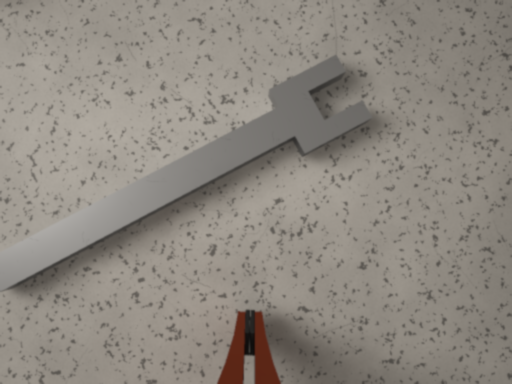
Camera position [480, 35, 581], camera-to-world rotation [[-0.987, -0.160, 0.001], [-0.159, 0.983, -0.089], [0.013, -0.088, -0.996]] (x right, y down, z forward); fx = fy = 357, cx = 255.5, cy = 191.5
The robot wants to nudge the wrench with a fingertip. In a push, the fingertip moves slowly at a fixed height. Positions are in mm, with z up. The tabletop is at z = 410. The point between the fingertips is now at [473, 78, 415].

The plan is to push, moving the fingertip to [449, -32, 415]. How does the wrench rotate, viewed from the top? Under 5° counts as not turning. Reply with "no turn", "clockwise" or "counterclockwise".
counterclockwise
